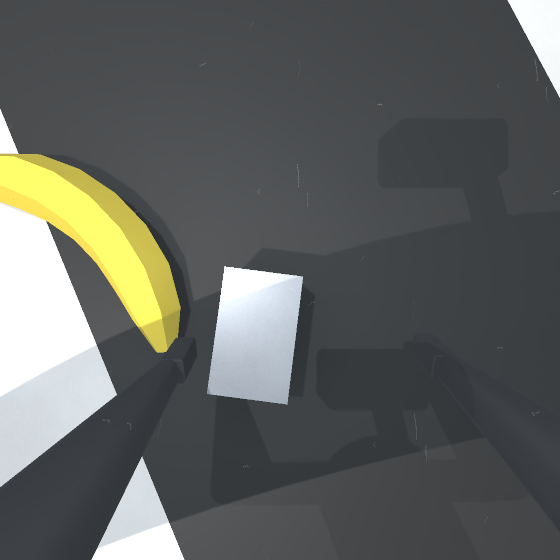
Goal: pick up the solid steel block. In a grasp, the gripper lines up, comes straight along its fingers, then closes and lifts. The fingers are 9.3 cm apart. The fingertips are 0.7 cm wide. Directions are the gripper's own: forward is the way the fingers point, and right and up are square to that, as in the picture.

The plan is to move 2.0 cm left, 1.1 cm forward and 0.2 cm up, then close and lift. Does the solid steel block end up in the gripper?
Yes.

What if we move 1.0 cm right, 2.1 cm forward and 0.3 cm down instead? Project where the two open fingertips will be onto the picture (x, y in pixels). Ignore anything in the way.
(228, 332) and (414, 329)

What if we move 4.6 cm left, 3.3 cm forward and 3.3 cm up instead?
(116, 257) and (301, 254)

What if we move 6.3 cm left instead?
(50, 349) and (265, 346)
